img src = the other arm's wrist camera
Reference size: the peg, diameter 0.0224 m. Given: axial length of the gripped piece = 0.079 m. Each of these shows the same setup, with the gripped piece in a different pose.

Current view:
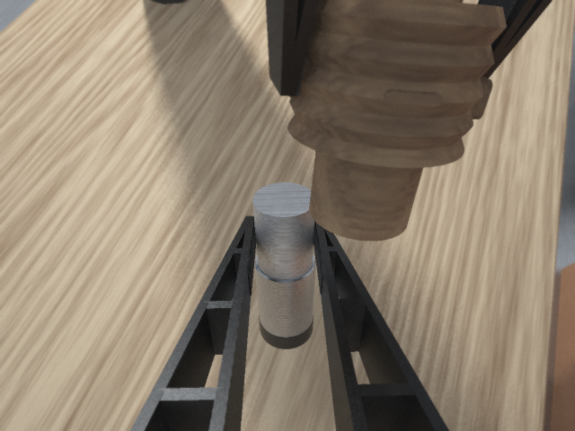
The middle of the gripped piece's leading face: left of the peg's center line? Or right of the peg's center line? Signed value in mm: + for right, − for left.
24
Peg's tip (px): (284, 198)

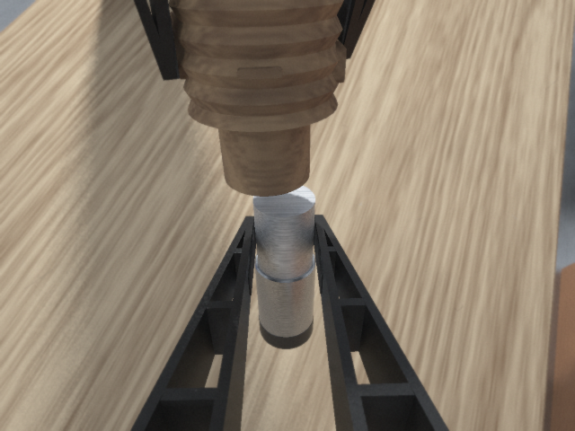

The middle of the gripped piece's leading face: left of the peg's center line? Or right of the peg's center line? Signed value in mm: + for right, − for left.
-5
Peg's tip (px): (284, 198)

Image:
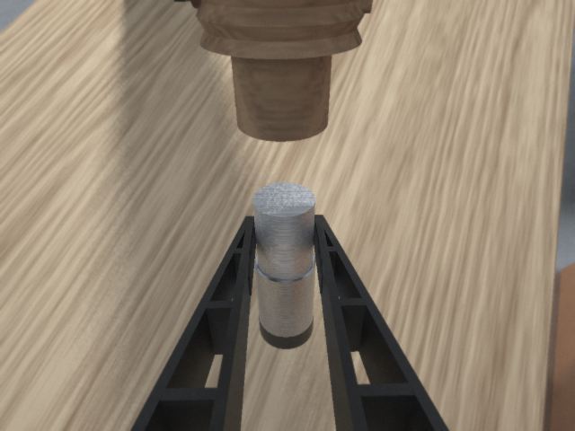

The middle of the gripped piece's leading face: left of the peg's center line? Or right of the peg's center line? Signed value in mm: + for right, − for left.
0
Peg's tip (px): (284, 198)

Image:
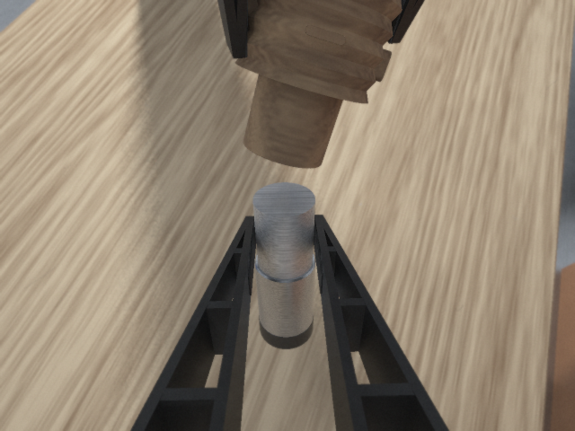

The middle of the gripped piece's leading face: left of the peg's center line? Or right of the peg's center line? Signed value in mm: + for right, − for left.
0
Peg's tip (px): (284, 198)

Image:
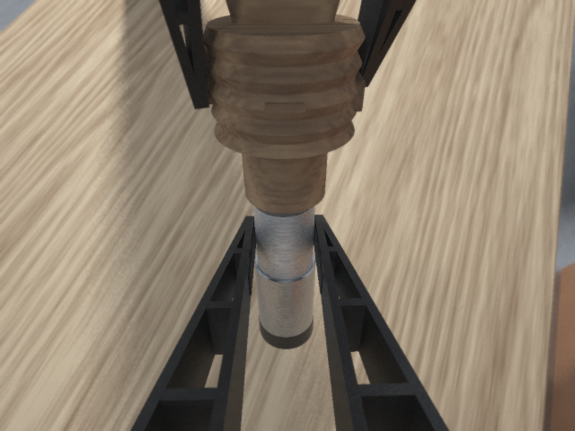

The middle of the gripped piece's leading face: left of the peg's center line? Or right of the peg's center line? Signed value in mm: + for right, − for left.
0
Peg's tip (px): (284, 198)
